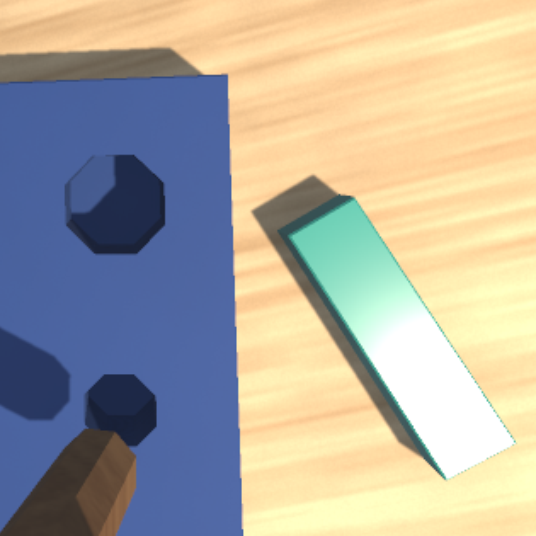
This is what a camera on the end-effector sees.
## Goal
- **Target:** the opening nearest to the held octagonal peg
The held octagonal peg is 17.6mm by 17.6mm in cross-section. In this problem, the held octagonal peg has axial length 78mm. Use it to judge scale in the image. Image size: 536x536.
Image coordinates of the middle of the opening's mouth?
(120, 410)
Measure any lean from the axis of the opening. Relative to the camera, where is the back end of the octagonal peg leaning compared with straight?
Toward the camera
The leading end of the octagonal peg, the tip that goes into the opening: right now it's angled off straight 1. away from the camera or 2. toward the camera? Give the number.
1
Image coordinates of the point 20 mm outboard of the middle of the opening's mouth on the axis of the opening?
(120, 435)
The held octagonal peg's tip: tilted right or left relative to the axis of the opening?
Right
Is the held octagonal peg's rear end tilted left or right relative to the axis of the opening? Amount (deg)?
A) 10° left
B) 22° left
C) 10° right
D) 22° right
A
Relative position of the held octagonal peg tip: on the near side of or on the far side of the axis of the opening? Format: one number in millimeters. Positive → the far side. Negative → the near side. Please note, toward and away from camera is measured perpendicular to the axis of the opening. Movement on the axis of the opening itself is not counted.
4.5
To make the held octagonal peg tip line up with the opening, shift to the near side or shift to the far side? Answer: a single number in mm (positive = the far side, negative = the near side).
-4.5
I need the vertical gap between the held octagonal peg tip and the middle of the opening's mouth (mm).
30.2 mm
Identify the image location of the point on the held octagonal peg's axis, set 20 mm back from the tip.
(81, 498)
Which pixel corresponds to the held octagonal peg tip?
(99, 467)
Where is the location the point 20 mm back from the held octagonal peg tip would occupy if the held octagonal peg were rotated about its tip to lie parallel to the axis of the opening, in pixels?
(97, 503)
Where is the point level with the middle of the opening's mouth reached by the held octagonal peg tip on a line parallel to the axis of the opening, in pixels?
(102, 425)
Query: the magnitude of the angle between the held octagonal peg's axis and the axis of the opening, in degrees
10°
